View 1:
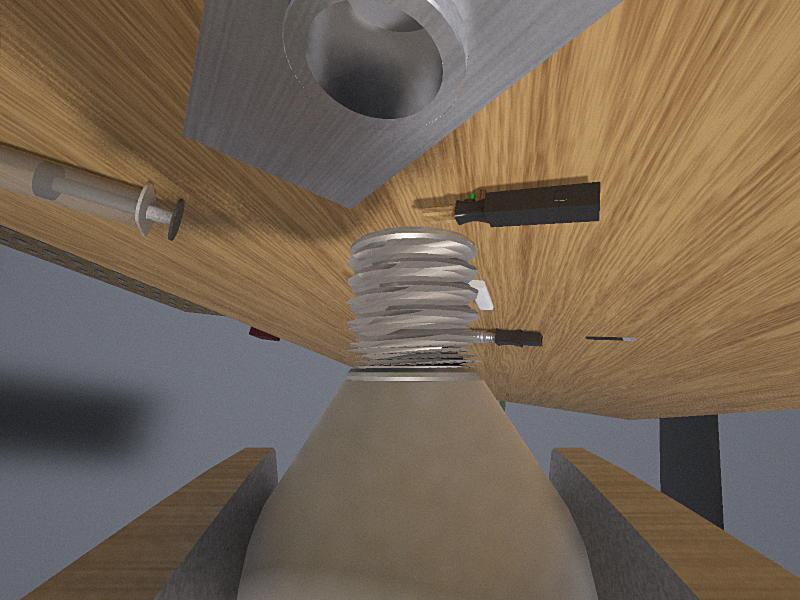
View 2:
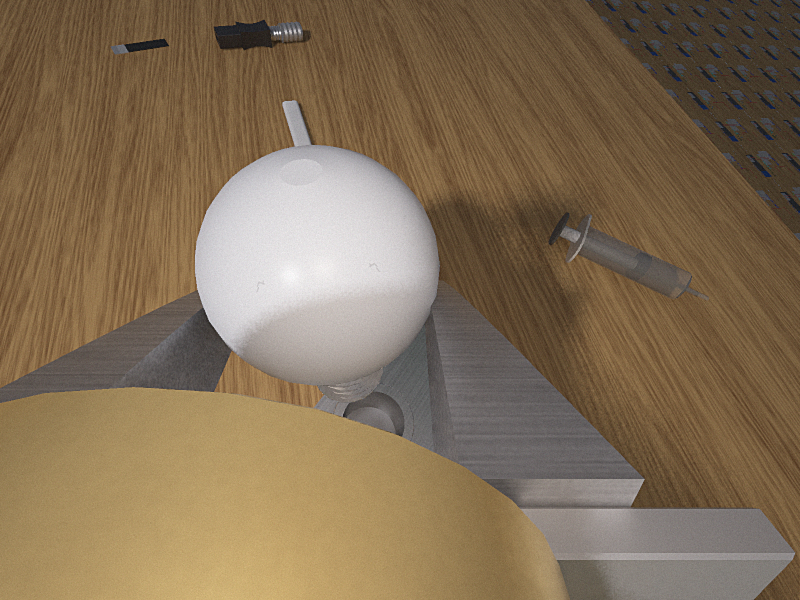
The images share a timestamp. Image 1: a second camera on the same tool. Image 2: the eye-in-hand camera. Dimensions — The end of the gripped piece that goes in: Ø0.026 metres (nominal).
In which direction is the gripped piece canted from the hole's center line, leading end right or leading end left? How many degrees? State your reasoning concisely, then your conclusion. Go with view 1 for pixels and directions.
Leading end at (412, 247)
50 mm back along its center line: (414, 517)
If it were straight, that would be at (367, 521)
The difference has a component of 48.8 px right
At about 5.75 px/mm, that's 48.8 / 5.75 = 8.5 mm
Its rear end leans asin(8.5 / 50) = 10° that way, so its leading end points left
So: 10° left
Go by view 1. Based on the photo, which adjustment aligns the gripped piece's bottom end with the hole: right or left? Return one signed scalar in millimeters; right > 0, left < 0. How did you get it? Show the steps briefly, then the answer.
Leading end at (412, 247), hole at (374, 69)
Gap along the axis ≈ 31.7 mm
Pushed straight in, it lands at (434, 117)
Its miss has a component of 68.1 px right
Scale that way ≈ 4.79 px/mm
Offset = 68.1 / 4.79 = 14.2 mm
So: -14.2
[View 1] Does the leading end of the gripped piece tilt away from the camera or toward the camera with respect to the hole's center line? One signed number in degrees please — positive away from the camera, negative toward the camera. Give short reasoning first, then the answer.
If it were straight, the gripped piece would be seen about 67° from end-on
It's seen about 72° from end-on
Its rear end leans 72 - 67 = 5° away from the camera, so its leading end points toward the camera
So: -5
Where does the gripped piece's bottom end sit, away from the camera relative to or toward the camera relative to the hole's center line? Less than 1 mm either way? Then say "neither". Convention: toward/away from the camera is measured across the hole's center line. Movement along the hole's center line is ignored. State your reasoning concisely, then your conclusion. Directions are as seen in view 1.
View 1: leading end at (412, 247), hole at (374, 69)
View 2: leading end at (349, 371), hole at (373, 422)
Let g be the gap along the axis, d the offset away from view 1's camera, and s the offset to the right in view 1
s ≈ 14.2 mm
In view 1 it looks 27.9 mm out along the axis: 0.71 g + 0.7 d - 0.08 s = 27.9
In view 2 it looks 12.8 mm out along the axis: 0.24 g + 0.94 d - 0.25 s = 12.8
Solving: g = 31.7 mm, d = 9.3 mm
So: Away
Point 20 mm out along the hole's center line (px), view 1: (354, 155)
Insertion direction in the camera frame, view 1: [0.16, -0.95, 0.27]
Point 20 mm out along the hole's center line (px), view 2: (378, 410)
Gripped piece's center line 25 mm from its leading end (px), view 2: (340, 337)
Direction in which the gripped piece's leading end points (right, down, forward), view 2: [0.00, 0.58, 0.81]
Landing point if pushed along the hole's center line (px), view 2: (345, 396)
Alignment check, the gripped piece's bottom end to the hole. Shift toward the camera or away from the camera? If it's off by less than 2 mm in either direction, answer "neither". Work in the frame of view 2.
Toward
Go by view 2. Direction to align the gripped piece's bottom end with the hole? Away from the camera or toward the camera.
Toward
